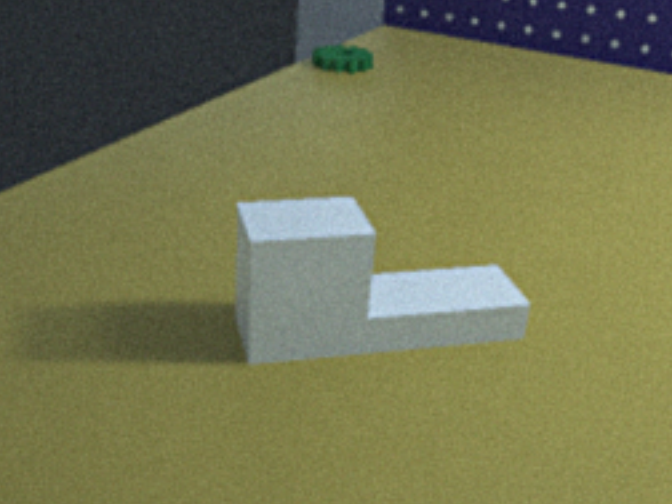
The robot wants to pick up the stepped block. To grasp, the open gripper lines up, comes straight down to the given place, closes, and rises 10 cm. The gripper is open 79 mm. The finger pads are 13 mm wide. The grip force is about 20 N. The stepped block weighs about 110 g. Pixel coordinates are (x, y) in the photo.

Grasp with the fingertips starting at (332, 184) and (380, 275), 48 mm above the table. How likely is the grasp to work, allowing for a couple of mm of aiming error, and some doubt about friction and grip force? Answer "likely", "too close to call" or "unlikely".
likely
